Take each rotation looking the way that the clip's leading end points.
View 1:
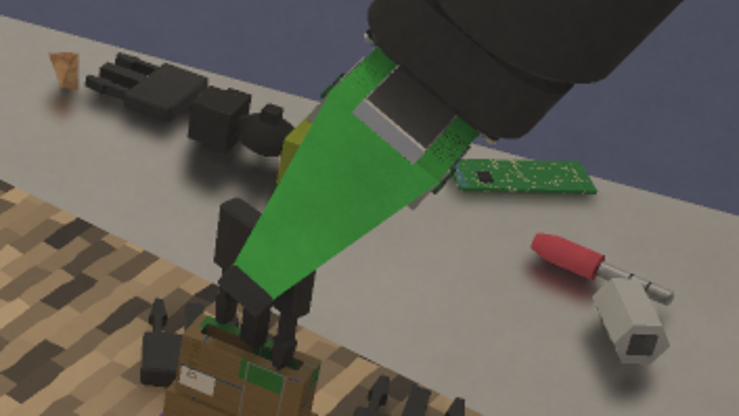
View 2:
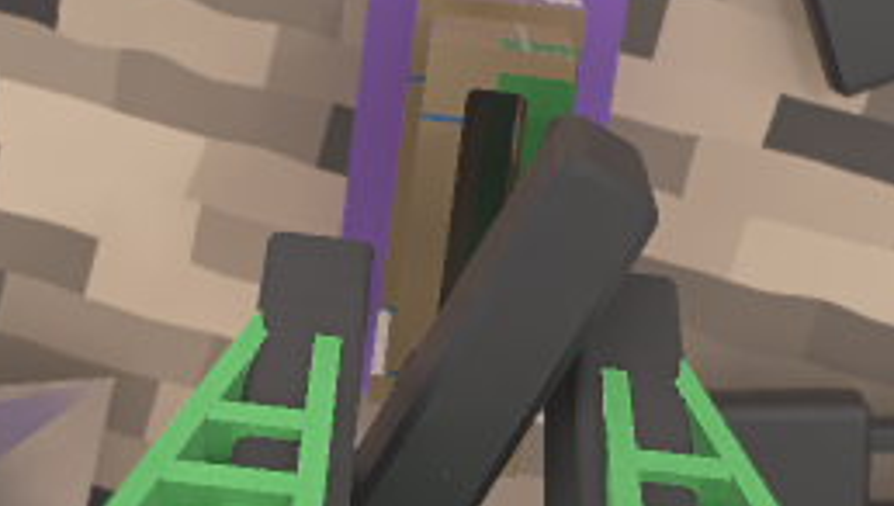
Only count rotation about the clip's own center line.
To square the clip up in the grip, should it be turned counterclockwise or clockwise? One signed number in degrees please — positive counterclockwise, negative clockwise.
23
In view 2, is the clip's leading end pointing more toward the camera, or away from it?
Away
